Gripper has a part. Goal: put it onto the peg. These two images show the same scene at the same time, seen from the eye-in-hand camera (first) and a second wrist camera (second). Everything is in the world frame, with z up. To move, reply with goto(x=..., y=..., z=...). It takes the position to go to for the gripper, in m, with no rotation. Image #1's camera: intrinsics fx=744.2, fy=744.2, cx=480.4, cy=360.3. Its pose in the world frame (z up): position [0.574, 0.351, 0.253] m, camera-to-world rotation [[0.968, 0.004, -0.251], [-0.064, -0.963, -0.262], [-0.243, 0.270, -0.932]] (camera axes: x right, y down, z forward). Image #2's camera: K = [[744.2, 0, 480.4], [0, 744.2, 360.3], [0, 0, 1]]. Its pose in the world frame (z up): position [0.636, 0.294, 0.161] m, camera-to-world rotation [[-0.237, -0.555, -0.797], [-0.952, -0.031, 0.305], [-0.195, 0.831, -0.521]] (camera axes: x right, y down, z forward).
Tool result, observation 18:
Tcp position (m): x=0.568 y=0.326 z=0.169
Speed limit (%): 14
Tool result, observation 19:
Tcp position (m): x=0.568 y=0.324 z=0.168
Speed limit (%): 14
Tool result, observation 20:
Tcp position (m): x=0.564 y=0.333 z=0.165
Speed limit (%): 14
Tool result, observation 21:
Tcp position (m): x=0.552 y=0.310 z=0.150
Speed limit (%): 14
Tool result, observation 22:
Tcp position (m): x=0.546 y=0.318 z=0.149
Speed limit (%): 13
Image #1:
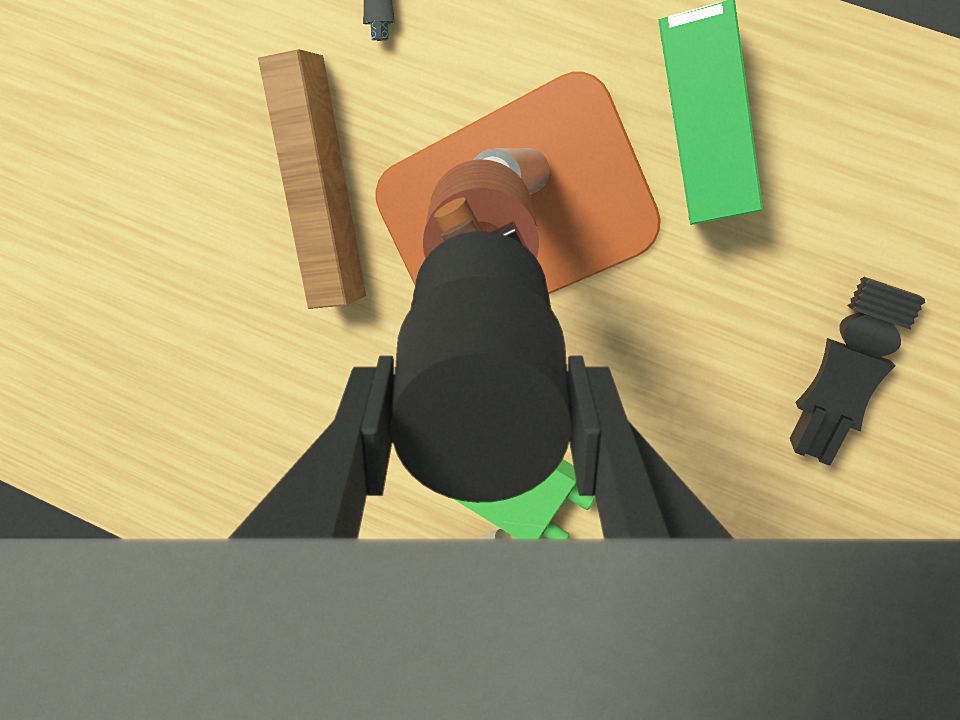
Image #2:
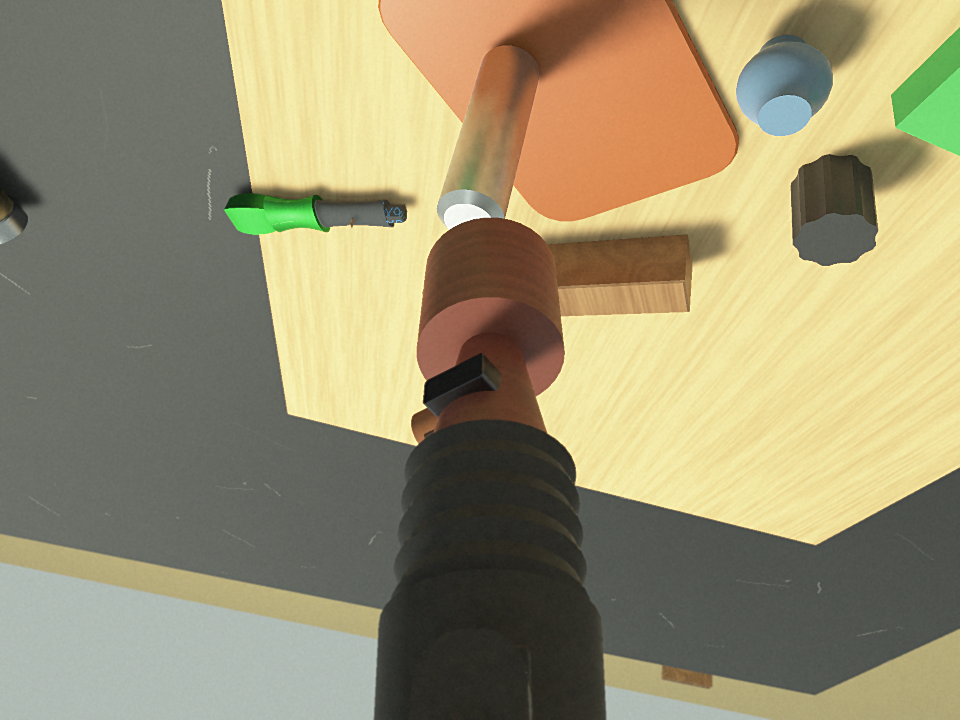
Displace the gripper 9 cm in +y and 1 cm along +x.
goto(x=0.556, y=0.408, z=0.149)

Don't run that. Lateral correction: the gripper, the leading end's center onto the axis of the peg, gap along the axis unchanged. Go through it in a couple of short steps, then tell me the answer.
Now at x=0.546 y=0.318 z=0.149
Move by x=0.000 y=0.008 z=0.000
x: 0.546 + 0.000 = 0.546
y: 0.318 + 0.008 = 0.326
z: 0.149 + 0.000 = 0.149
Final answer: goto(x=0.546, y=0.326, z=0.149)
